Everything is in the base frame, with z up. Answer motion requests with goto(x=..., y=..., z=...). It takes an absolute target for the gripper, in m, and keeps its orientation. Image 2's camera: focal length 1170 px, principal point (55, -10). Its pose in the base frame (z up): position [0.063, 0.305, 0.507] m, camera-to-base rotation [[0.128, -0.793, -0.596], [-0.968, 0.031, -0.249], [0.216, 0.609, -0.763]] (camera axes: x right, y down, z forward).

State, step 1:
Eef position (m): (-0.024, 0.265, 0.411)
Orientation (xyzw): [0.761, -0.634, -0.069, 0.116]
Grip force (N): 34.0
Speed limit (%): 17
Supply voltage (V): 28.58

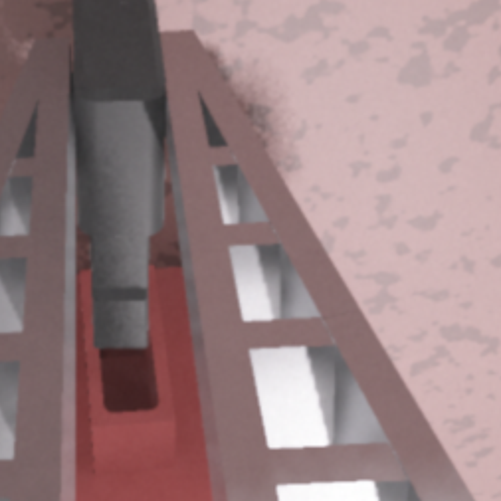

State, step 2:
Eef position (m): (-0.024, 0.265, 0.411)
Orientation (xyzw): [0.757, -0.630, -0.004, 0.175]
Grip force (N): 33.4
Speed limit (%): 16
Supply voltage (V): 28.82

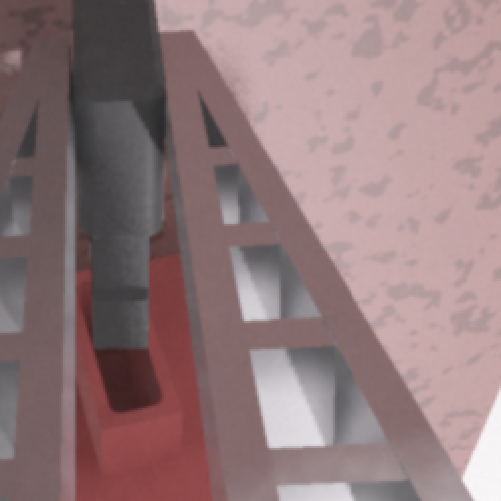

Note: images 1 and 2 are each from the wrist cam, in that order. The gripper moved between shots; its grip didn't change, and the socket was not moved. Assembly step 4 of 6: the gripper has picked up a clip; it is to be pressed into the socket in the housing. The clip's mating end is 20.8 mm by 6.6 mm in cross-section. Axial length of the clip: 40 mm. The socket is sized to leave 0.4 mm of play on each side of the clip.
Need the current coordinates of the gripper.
(-0.024, 0.265, 0.411)
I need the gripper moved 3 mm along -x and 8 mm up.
goto(x=-0.027, y=0.265, z=0.419)
